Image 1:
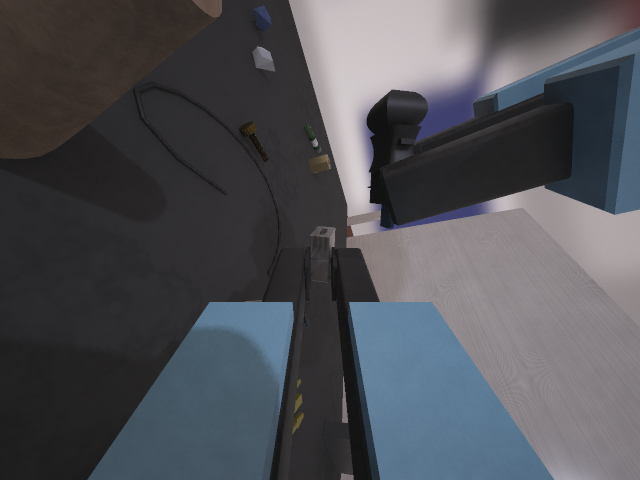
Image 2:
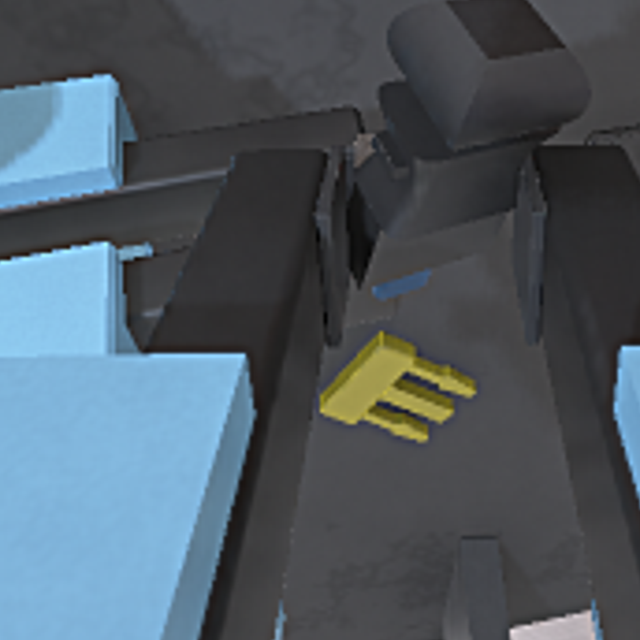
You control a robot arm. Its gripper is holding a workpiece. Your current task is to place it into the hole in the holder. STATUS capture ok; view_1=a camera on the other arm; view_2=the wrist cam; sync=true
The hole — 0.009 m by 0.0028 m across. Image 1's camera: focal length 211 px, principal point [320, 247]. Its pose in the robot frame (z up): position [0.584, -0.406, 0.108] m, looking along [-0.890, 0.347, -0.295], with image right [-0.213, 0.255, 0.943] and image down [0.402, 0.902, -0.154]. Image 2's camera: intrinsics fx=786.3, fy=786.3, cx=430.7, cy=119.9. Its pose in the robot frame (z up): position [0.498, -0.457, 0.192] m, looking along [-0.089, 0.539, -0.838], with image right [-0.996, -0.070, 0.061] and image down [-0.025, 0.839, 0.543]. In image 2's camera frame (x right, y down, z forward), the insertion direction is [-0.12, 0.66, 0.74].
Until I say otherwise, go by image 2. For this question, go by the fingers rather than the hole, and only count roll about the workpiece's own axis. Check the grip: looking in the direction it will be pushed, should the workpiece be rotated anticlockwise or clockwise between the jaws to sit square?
It should be rotated clockwise between the jaws.
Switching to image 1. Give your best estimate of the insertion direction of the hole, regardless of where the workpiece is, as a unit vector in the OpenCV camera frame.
[-0.02, 0.92, 0.39]
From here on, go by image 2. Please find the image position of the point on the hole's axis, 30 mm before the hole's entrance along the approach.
[417, 26]
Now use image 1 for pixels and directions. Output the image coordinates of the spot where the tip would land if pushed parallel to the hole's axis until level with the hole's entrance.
[385, 237]
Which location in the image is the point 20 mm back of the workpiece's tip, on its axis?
[390, 179]
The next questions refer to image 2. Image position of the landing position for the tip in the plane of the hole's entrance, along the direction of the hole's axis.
[396, 302]
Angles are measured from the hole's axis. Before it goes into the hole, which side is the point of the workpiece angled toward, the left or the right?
It's angled toward the left.
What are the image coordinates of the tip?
[399, 286]
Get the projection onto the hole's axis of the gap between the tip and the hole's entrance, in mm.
5
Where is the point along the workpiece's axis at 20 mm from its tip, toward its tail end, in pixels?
[433, 202]
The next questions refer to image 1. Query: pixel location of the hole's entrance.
[323, 231]
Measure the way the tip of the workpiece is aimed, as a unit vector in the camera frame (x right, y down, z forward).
[0.00, 0.97, 0.25]
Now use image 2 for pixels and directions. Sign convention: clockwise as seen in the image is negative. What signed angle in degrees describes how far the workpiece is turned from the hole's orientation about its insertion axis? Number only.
26
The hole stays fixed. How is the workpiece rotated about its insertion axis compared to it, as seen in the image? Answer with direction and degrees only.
counterclockwise 26 degrees
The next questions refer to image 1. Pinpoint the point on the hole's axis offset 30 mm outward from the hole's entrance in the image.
[325, 163]
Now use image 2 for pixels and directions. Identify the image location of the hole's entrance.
[399, 155]
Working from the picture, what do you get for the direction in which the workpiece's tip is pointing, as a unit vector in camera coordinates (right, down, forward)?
[-0.25, 0.68, 0.69]
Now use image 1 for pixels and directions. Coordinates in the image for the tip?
[386, 227]
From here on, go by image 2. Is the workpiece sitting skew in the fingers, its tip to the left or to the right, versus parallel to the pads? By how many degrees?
15° left
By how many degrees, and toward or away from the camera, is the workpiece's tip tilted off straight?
4 degrees, toward the camera.
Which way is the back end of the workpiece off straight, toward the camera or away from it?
Away from the camera, by 4°.
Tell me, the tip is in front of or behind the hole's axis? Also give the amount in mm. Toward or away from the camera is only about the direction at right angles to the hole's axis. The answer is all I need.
28 mm in front
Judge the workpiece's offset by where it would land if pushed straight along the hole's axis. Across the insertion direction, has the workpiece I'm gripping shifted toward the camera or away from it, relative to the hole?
It has shifted toward the camera.
